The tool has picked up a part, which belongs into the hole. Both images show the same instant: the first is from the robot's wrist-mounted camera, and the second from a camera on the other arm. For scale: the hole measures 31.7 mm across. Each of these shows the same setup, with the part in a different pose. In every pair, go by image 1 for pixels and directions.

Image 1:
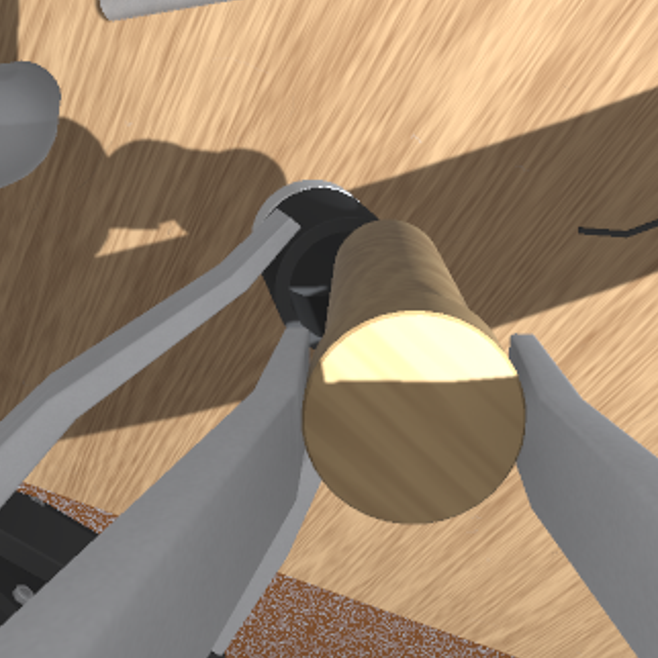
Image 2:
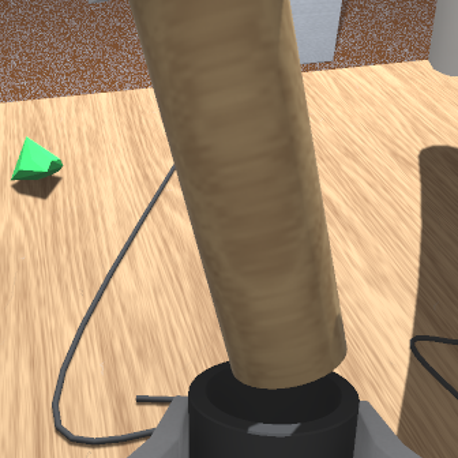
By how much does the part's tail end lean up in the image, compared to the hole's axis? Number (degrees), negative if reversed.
5.8
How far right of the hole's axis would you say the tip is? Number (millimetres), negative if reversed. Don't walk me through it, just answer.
10.2
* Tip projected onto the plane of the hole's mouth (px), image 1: x=383, y=267
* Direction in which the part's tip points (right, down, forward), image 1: [0.00, -0.15, 0.99]

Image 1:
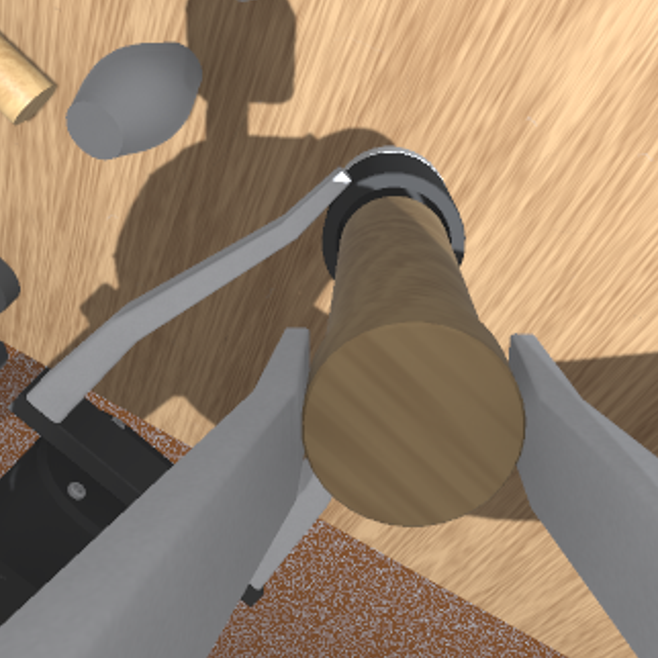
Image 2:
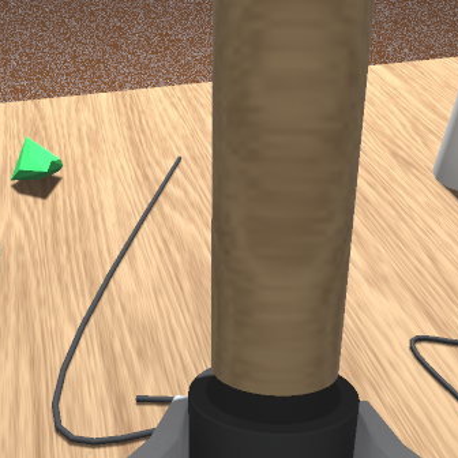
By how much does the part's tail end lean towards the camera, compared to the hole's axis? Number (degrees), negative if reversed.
0.0
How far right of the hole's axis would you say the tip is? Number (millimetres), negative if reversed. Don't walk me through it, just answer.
0.0
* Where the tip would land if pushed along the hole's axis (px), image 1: x=393, y=243
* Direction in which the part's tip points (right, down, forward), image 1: [0.02, -0.23, 0.97]

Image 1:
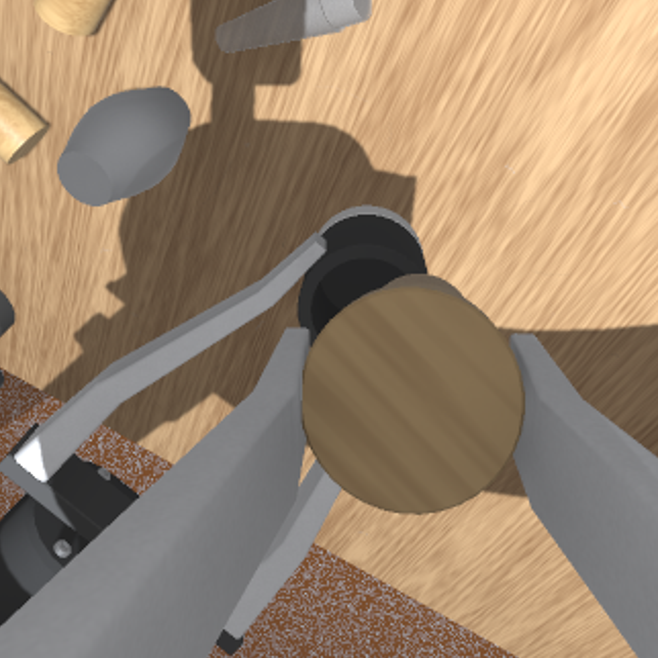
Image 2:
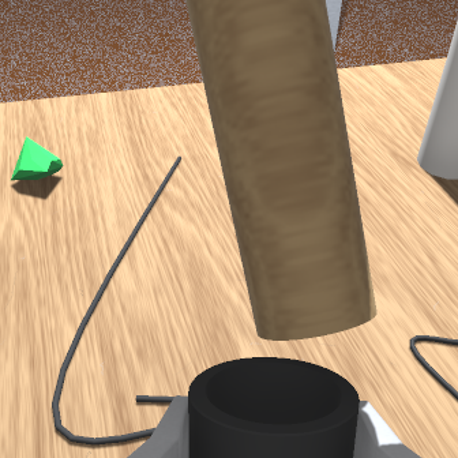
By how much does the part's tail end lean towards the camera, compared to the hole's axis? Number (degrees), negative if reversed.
15.4
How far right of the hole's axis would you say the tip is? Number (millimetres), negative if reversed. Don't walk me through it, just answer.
14.5
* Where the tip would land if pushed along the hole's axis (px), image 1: x=416, y=310
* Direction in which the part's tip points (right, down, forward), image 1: [0.10, 0.03, 0.99]

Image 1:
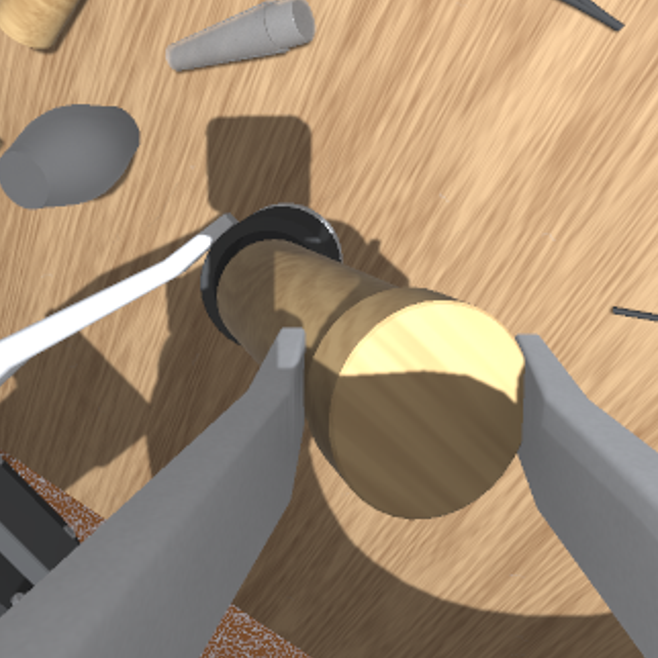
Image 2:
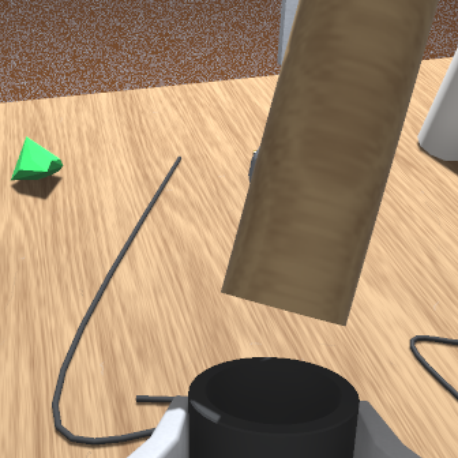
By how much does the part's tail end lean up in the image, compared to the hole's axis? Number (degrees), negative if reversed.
0.4
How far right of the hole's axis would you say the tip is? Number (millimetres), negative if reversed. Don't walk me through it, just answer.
3.3
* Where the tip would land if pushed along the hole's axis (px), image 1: x=279, y=281
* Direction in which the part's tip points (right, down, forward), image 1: [-0.35, -0.08, 0.93]

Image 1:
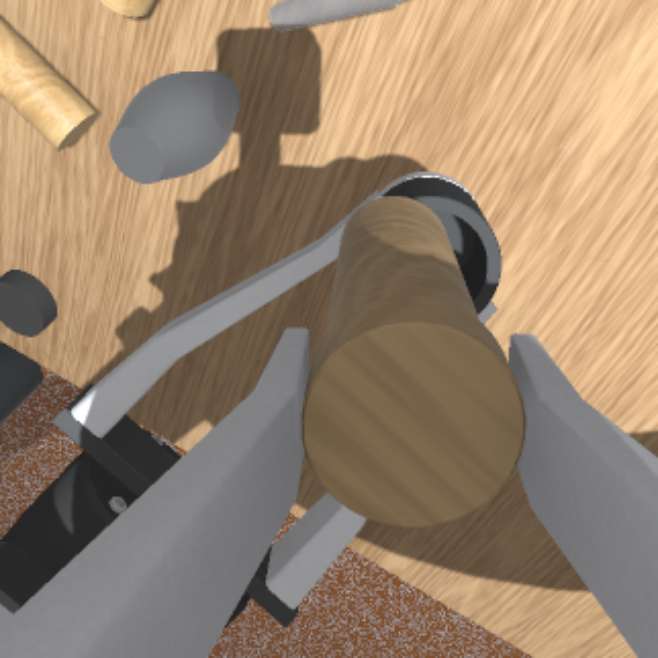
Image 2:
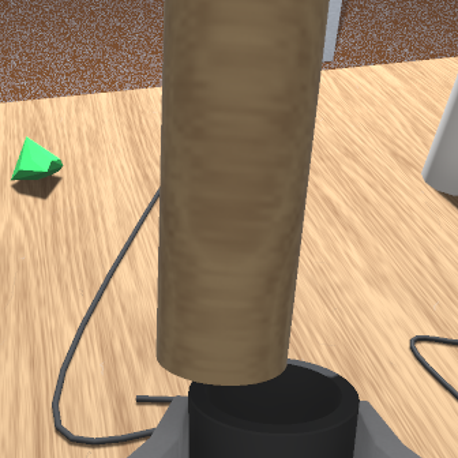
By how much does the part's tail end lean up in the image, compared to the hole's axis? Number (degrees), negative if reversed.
-2.2
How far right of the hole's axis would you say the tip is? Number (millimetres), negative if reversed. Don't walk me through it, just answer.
-10.2
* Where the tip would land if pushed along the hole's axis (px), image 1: x=394, y=242
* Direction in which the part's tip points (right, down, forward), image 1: [0.02, -0.23, 0.97]
